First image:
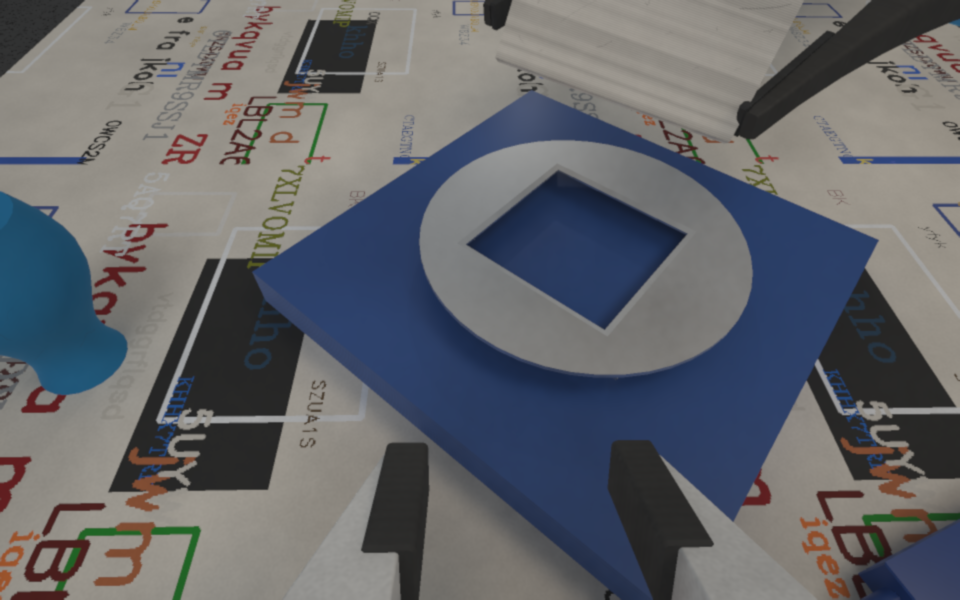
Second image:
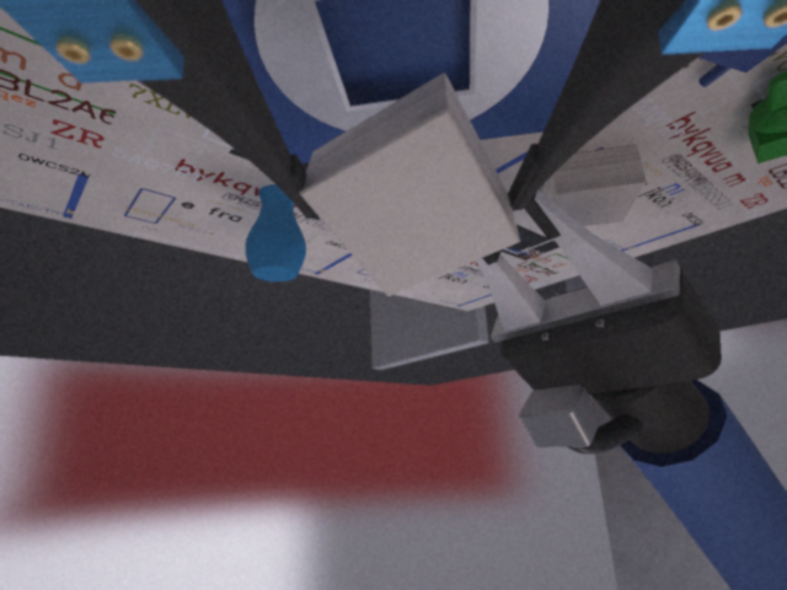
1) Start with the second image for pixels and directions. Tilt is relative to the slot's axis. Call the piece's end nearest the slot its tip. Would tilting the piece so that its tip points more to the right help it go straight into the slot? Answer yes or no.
no
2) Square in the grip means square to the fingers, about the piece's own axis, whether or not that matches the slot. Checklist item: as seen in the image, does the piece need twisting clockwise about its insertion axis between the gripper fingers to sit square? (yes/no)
Yes
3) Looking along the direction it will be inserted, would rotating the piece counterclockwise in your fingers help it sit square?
No
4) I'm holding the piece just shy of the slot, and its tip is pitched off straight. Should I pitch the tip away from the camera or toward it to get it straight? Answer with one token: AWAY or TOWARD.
TOWARD
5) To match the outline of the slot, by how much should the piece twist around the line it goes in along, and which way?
Clockwise, 23°.
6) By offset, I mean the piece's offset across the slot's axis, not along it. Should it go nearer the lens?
Yes
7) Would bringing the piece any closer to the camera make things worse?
No
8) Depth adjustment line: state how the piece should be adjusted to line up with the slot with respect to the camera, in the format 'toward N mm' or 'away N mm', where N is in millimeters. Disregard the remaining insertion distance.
toward 3.3 mm
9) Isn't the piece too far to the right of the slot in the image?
Yes
